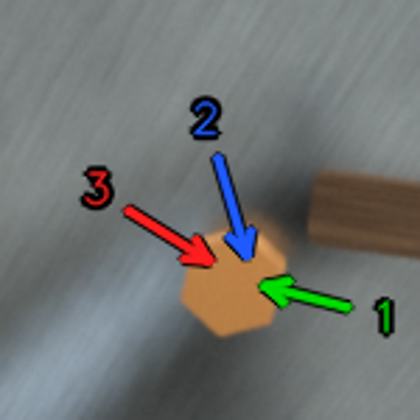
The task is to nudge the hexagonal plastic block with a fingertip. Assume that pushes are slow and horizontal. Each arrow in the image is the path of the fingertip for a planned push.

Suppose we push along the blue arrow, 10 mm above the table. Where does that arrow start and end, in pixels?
From (217, 157) to (246, 255)

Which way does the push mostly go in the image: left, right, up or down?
down

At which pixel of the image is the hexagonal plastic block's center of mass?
(235, 279)

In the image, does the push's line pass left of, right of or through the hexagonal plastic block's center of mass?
Right of it

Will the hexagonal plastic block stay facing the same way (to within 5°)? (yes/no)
no
